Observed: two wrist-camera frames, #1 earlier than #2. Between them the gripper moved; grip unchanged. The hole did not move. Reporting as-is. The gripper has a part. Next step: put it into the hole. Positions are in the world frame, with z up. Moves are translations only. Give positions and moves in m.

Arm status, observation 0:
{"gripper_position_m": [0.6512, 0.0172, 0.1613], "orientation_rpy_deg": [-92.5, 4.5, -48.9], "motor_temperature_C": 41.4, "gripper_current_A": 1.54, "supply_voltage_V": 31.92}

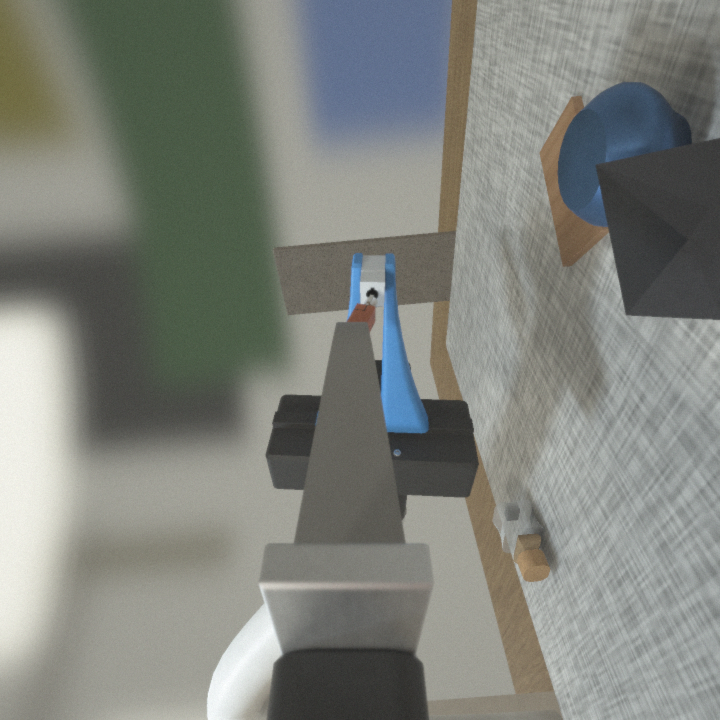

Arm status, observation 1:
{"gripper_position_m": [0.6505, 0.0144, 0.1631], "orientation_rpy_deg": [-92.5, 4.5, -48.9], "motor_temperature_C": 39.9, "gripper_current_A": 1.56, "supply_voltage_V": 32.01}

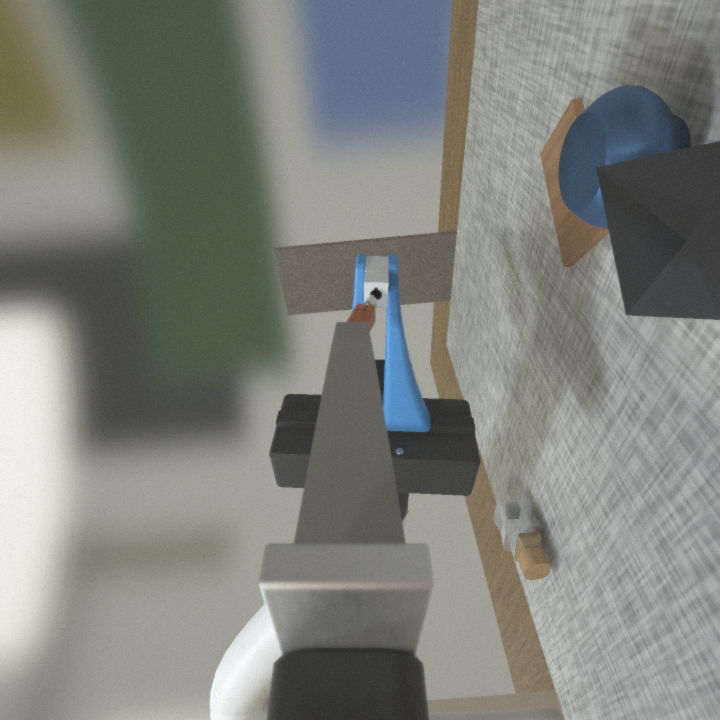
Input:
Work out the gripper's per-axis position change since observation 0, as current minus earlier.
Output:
[-0.0007, -0.0028, 0.0018]

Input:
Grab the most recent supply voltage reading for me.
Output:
32.01 V

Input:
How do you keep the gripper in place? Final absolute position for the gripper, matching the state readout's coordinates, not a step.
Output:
[0.6505, 0.0144, 0.1631]
